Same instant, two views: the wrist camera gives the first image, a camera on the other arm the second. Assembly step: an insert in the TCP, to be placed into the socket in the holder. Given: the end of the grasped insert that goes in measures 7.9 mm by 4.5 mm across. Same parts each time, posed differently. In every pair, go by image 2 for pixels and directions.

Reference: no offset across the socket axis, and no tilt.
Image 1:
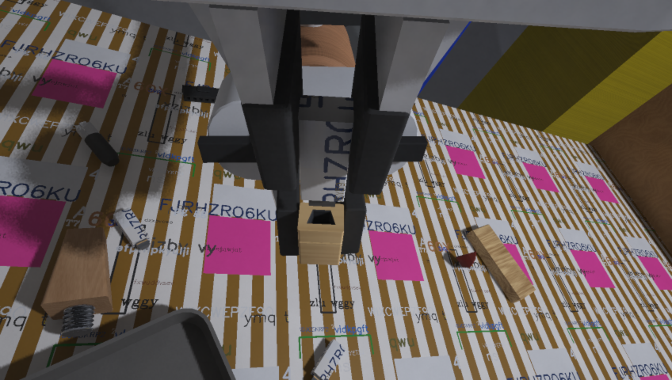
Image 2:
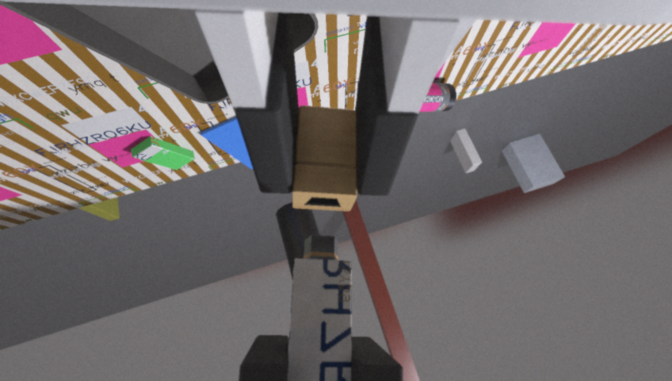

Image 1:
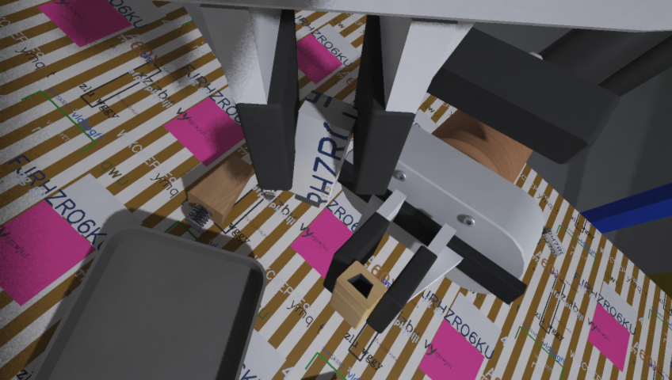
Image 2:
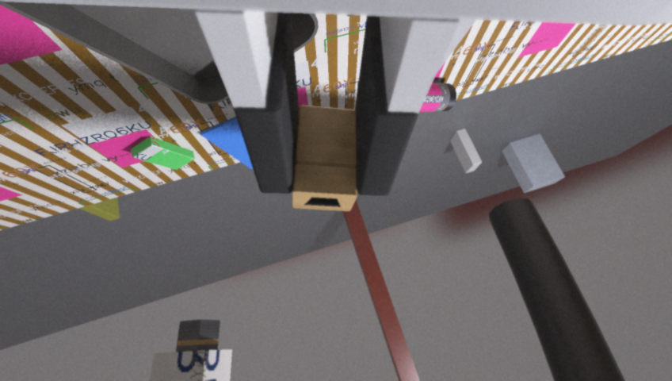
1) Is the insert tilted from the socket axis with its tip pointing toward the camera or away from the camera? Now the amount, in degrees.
away, 2.5°
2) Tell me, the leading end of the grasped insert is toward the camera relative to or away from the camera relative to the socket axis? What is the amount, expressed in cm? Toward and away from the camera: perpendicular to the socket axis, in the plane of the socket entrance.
away, 0.56 cm
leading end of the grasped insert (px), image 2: (197, 320)
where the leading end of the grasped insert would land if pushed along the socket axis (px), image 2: (217, 200)

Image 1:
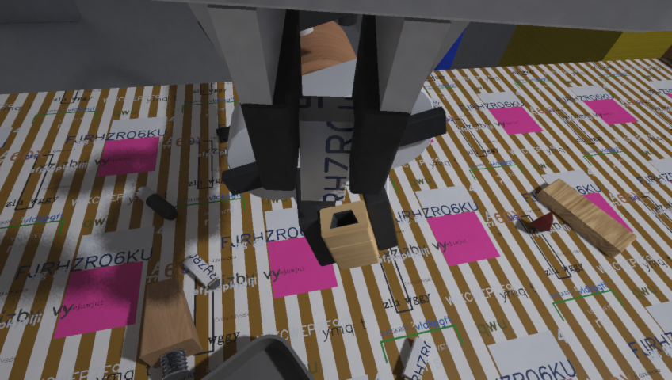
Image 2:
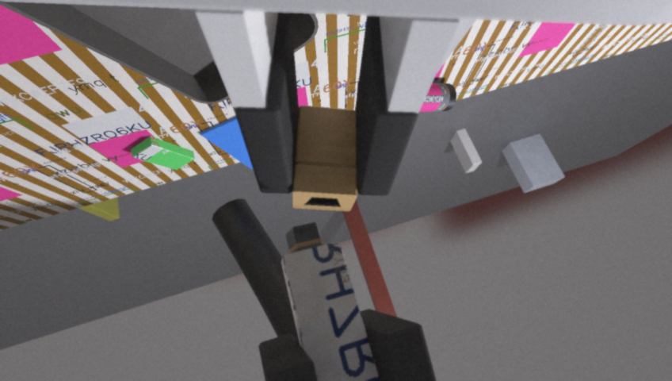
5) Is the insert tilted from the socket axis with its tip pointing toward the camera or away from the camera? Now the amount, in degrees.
toward, 2.5°
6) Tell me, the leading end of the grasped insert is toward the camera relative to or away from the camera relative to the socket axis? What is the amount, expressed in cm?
toward, 0.31 cm
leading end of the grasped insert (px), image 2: (303, 227)
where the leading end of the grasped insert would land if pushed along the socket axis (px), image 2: (304, 196)

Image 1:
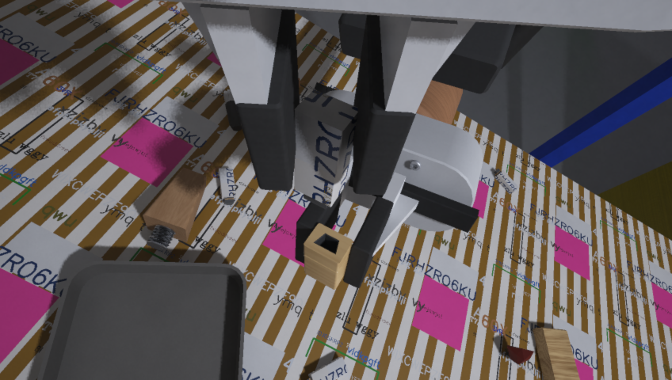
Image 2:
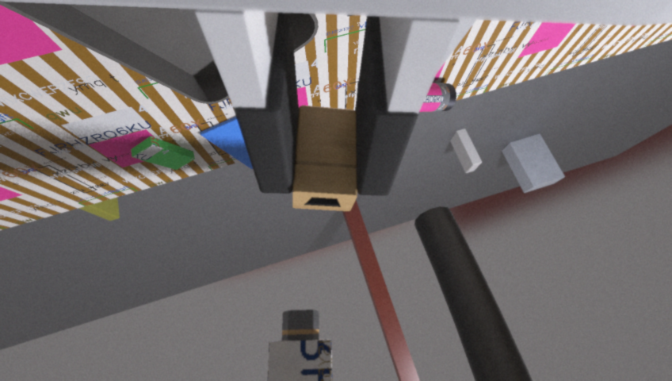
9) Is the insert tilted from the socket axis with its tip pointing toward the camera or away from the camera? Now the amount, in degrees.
toward, 0.2°
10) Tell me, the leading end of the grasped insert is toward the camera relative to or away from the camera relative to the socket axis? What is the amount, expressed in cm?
away, 0.10 cm
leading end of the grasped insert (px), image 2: (300, 310)
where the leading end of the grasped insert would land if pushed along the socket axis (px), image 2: (306, 202)

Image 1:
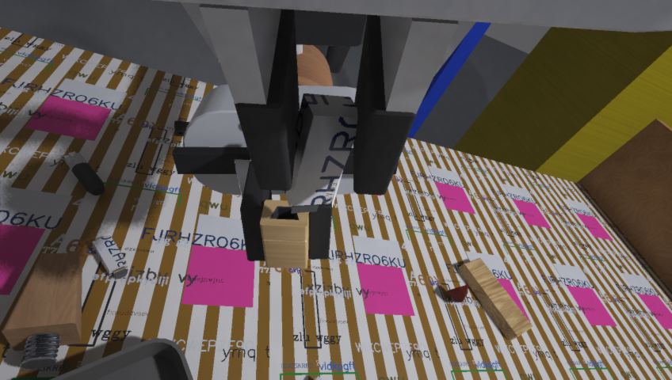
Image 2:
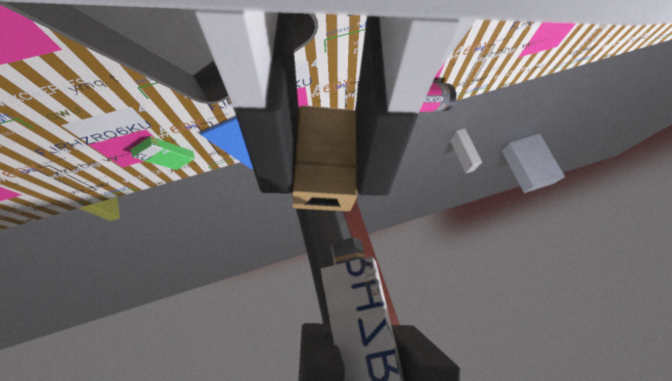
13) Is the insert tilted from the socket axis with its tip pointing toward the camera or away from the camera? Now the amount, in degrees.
toward, 1.0°
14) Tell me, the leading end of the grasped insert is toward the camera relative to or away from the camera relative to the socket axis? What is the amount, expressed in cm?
away, 0.53 cm
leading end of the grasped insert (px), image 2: (344, 241)
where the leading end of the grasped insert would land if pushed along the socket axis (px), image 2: (344, 210)

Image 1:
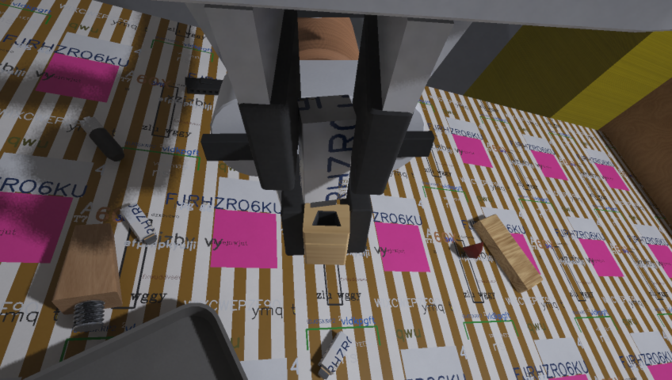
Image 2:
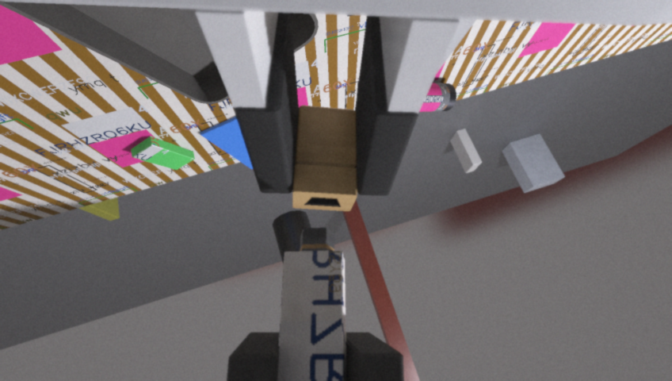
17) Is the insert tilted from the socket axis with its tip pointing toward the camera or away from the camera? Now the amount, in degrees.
away, 2.0°
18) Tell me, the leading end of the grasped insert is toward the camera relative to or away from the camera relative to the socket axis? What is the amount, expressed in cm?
toward, 0.16 cm
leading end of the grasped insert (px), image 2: (316, 230)
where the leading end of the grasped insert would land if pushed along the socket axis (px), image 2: (317, 199)
